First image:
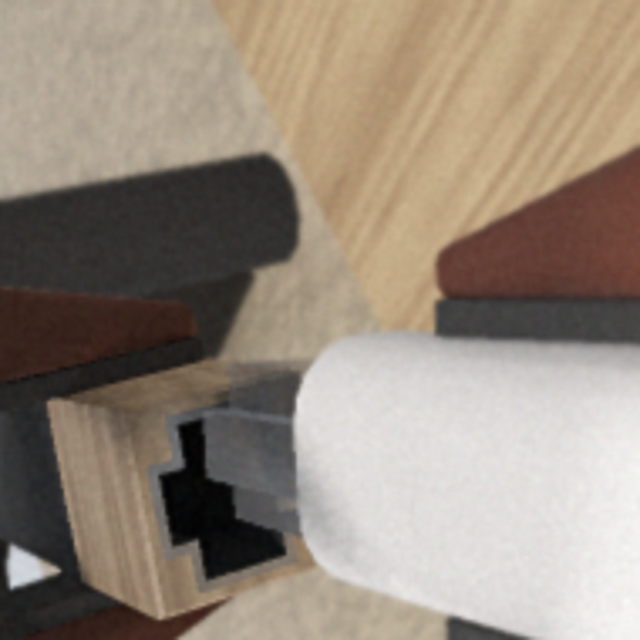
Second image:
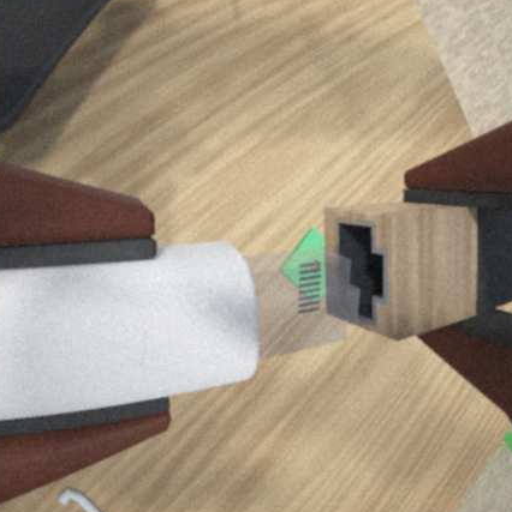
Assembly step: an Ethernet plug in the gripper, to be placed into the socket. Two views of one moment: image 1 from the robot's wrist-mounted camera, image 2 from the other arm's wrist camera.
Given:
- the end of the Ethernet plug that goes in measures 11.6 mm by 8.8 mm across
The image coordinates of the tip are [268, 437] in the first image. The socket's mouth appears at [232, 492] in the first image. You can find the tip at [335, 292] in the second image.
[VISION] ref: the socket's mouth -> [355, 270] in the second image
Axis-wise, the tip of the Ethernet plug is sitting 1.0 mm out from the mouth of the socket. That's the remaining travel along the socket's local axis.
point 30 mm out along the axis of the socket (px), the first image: [482, 554]
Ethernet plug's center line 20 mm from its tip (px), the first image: [424, 464]
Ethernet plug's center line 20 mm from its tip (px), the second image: [197, 315]
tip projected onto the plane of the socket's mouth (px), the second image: [341, 291]
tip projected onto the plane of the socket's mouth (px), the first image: [261, 435]
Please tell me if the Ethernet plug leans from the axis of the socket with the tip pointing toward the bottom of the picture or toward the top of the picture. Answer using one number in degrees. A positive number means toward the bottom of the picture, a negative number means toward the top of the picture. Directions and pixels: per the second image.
0.0
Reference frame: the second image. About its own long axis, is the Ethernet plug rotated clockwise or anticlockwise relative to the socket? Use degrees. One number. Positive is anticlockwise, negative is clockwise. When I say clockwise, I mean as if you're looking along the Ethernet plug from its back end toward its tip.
-7.7
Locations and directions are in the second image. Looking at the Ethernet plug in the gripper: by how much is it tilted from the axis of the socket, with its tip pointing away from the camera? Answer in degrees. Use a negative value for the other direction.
0.0
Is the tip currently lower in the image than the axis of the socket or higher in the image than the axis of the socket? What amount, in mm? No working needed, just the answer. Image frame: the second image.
3 mm lower
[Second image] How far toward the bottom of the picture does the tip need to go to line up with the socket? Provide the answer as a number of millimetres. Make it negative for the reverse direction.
-3
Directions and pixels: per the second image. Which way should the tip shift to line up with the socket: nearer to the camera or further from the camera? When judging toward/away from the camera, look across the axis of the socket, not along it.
nearer
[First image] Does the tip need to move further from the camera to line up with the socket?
no
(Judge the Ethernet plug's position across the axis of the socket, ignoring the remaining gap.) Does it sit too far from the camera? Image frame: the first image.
Yes.
